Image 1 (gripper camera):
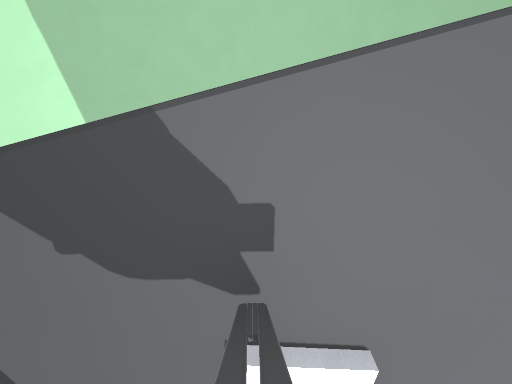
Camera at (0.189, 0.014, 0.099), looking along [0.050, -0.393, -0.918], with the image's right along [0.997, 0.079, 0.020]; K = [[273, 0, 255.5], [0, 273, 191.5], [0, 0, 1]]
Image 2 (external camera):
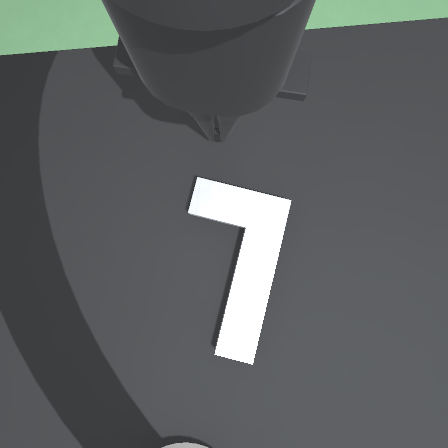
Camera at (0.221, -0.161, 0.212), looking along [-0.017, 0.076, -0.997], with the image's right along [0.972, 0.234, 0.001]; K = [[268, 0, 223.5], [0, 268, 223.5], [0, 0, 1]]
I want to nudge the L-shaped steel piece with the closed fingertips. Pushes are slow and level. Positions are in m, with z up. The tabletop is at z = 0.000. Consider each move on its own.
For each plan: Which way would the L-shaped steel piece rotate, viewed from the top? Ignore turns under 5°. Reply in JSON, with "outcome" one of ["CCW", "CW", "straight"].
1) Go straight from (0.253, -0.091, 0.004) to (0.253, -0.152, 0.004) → {"outcome": "CW"}
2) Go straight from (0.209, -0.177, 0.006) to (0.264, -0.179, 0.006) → {"outcome": "CCW"}
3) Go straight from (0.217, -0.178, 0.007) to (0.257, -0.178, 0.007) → {"outcome": "CCW"}
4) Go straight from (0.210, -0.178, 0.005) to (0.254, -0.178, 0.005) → {"outcome": "CCW"}
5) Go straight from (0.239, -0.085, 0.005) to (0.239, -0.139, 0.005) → {"outcome": "straight"}
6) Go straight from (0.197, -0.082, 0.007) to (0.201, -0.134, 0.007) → {"outcome": "CCW"}
